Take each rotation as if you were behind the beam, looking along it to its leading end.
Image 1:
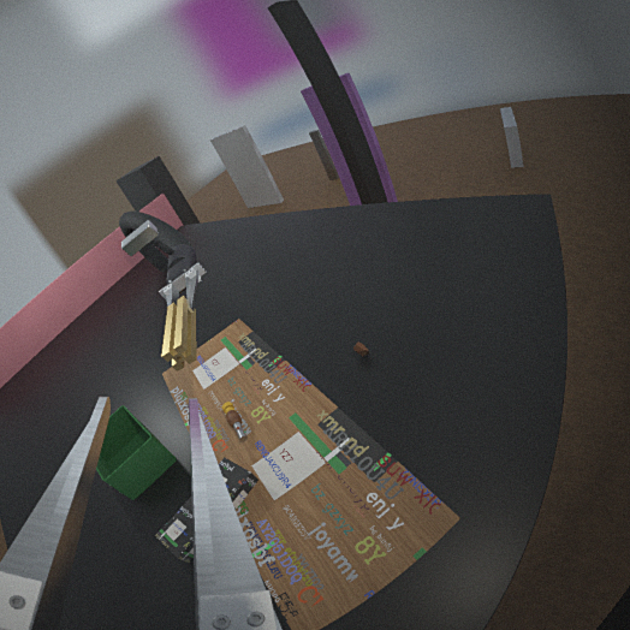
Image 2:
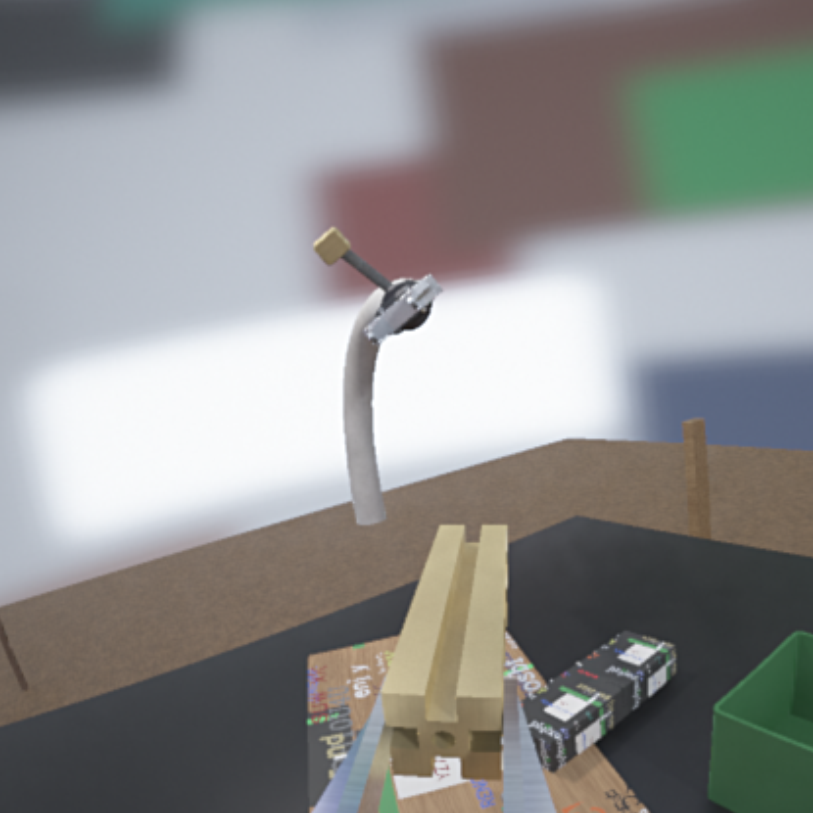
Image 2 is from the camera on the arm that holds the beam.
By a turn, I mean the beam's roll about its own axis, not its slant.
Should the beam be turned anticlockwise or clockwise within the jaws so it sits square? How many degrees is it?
0°
